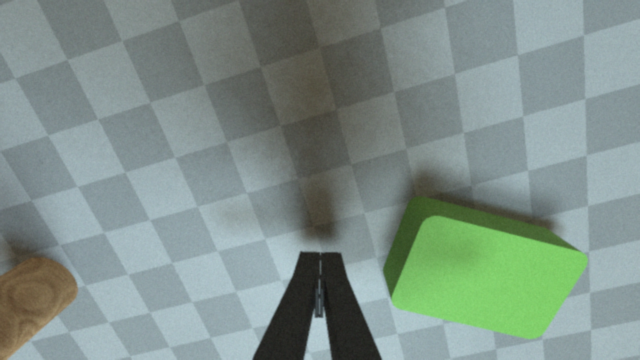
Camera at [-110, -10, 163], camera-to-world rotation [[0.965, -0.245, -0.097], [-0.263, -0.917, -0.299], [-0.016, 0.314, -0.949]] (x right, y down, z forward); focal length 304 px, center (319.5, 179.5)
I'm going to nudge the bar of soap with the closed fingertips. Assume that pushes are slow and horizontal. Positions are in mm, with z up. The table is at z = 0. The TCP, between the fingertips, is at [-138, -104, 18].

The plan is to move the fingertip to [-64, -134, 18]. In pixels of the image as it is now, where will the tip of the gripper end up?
[461, 281]

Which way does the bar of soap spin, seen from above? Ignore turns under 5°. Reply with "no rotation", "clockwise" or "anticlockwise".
anticlockwise

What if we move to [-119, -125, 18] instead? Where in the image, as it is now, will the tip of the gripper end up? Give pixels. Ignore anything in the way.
[361, 289]
